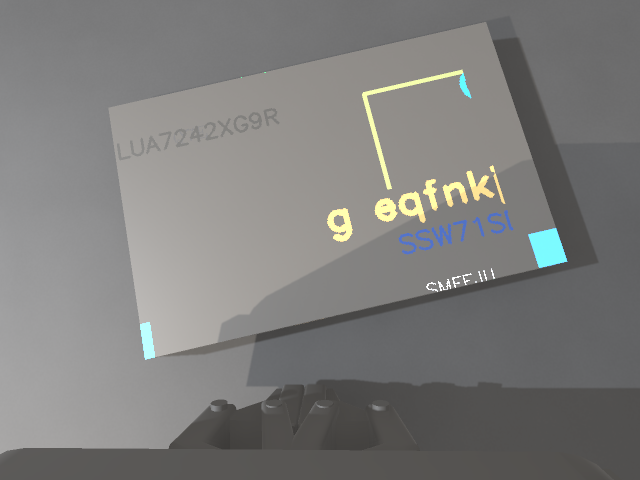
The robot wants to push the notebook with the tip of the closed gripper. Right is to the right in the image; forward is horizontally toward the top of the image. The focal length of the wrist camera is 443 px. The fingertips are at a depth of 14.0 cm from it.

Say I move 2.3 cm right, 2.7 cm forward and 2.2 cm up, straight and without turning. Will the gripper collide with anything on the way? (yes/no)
no
